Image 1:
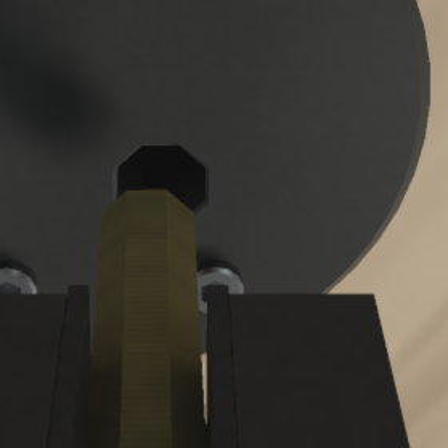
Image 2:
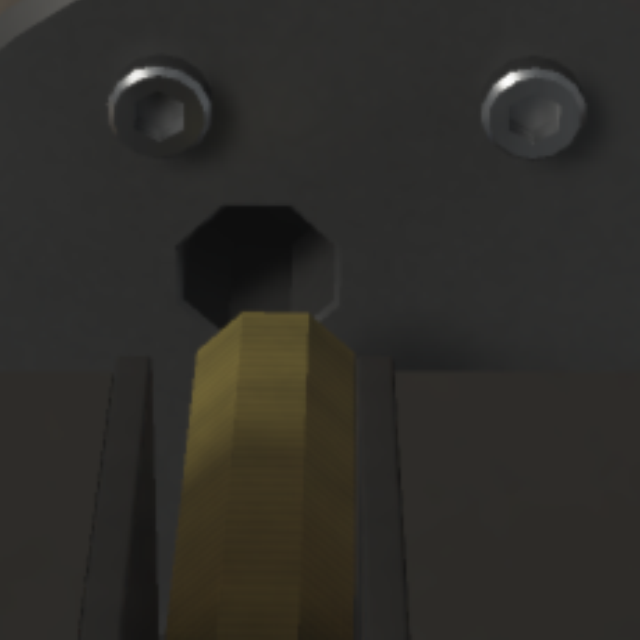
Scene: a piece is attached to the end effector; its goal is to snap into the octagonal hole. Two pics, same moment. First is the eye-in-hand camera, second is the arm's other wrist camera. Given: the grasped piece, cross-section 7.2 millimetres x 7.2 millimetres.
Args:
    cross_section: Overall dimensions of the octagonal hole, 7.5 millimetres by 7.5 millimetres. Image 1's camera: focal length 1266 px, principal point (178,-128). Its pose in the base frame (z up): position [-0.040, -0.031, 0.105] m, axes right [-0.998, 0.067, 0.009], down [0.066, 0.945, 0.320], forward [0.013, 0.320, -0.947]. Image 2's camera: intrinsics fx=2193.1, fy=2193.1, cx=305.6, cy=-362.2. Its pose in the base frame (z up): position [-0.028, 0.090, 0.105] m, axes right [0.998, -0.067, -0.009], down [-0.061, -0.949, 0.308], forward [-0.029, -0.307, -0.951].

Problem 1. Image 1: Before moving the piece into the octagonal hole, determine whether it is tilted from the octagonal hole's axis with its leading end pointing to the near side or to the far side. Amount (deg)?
0 degrees
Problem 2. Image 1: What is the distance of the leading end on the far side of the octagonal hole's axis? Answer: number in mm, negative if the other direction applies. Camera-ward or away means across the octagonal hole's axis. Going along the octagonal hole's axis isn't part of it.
-0.7
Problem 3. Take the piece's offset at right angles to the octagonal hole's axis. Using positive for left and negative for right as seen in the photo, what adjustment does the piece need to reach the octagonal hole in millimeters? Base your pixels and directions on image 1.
-1.0 mm
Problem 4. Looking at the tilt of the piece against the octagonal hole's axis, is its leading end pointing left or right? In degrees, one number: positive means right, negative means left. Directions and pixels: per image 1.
-1
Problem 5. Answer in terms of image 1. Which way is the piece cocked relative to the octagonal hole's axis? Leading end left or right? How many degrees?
left, 1 degree
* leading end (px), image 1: (147,229)
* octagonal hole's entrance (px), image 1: (160,186)
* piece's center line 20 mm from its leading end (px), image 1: (146,418)
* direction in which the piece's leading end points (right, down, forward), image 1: [-0.02, -0.33, 0.94]
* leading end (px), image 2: (276,380)
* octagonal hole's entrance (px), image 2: (258,275)
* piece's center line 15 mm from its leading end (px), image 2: (263,618)
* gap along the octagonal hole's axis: 7.2 mm
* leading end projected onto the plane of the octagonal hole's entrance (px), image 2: (279,287)
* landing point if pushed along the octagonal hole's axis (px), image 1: (148,179)
